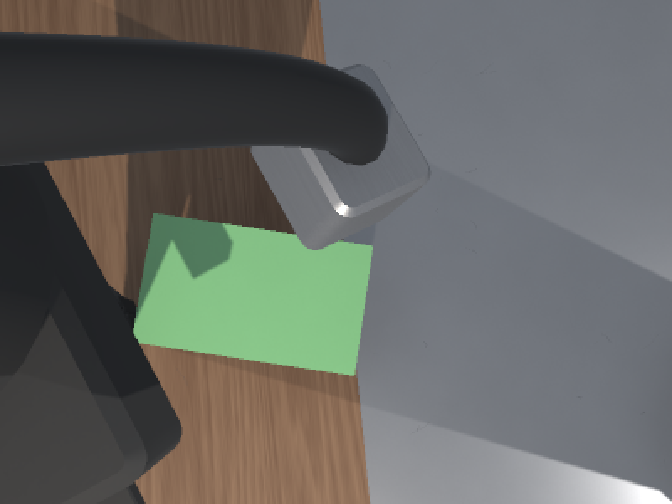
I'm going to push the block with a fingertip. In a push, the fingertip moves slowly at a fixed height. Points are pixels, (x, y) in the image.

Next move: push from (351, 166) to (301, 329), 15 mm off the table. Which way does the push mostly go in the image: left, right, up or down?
down

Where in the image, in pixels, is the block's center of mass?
(257, 301)

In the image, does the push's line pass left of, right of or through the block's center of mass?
Right of it

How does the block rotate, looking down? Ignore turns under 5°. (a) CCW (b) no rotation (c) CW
c
